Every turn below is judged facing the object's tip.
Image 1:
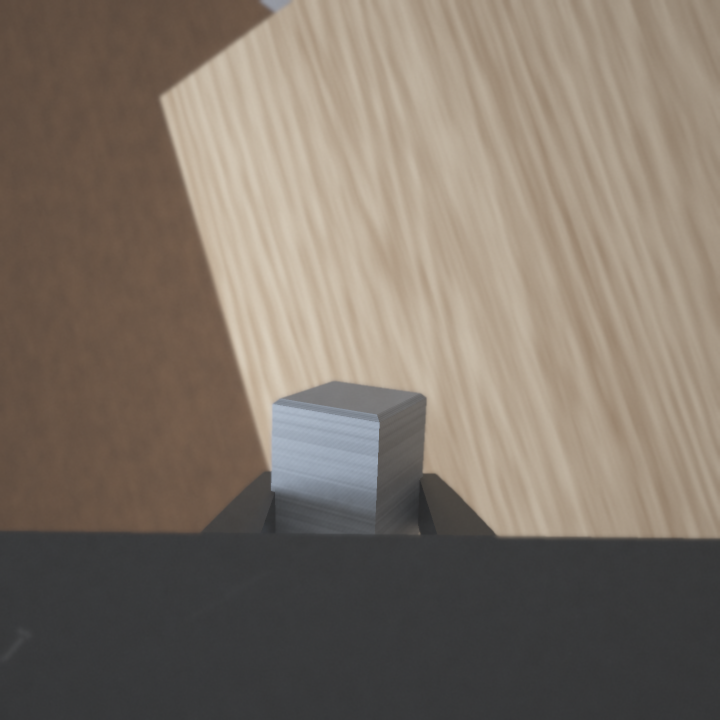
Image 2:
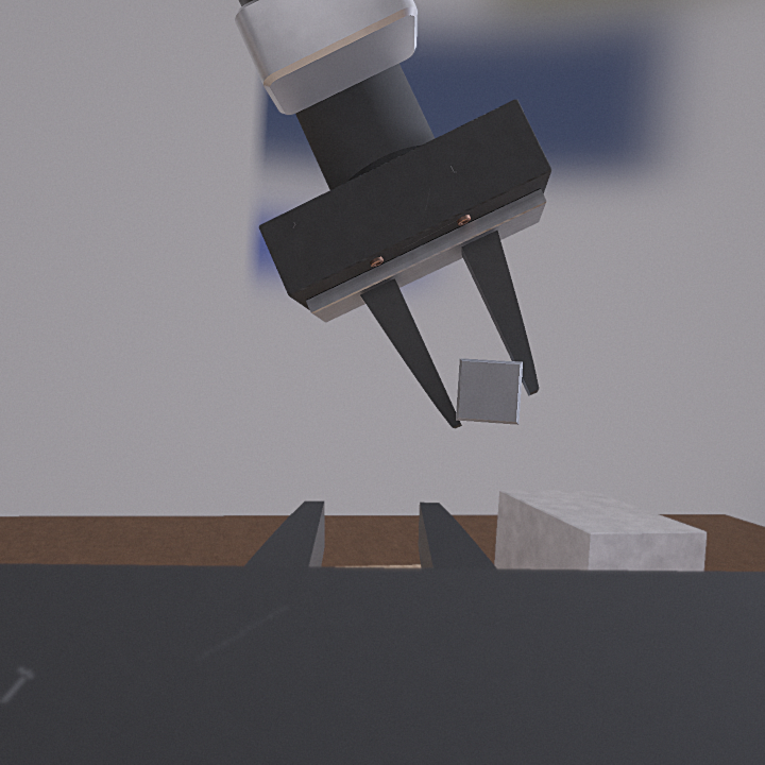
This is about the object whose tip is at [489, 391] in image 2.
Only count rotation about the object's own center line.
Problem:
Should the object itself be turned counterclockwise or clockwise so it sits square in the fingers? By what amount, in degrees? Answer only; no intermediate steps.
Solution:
counterclockwise, 28 degrees
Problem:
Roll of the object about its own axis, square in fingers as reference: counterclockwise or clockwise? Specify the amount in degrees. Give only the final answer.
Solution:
clockwise, 28 degrees
